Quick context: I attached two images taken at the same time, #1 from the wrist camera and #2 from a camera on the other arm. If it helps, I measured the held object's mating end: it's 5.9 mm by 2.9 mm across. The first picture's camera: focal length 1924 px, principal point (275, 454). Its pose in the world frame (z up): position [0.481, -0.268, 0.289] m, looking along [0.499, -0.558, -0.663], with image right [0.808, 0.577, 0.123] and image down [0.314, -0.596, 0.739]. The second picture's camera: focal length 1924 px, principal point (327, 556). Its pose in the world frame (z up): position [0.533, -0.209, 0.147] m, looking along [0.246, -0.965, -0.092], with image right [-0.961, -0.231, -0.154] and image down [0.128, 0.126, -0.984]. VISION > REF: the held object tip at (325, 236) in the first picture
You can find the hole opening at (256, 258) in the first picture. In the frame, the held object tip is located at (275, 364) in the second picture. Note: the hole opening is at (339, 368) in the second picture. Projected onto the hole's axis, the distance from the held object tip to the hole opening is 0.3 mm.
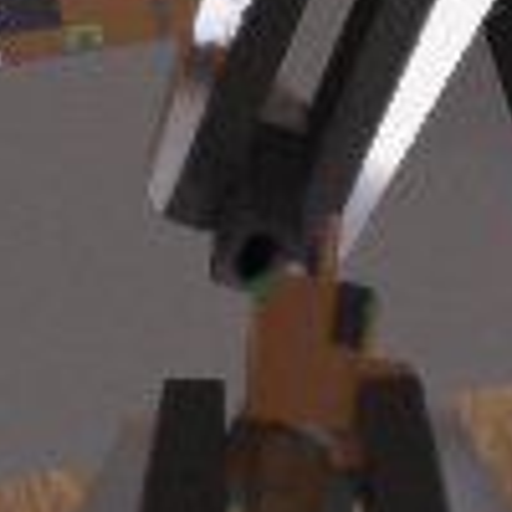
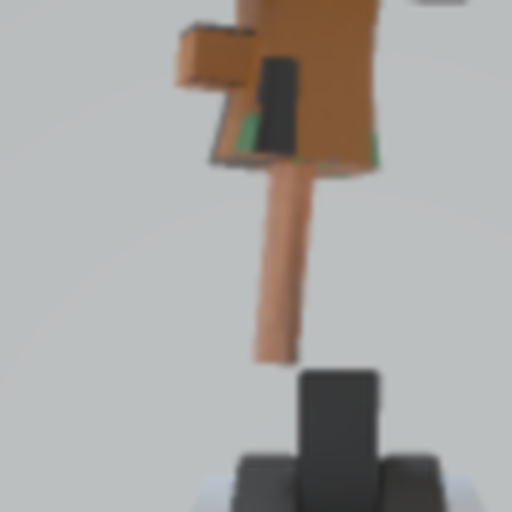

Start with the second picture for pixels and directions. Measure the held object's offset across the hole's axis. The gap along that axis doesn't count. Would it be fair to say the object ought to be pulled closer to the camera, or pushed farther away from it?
pushed
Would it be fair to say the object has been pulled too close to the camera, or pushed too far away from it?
pulled
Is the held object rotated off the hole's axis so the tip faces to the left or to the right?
Left
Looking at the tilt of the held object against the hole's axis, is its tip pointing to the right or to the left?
Left
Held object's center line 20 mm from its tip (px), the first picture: (306, 367)
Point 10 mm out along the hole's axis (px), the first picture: (253, 324)
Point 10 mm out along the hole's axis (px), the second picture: (339, 245)
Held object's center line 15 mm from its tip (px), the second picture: (291, 174)
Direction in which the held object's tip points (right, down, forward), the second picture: [-0.09, 0.99, 0.09]
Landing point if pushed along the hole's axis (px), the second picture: (275, 368)
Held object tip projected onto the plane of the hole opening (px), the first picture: (325, 234)
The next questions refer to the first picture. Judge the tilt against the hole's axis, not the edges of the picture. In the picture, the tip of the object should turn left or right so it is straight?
left
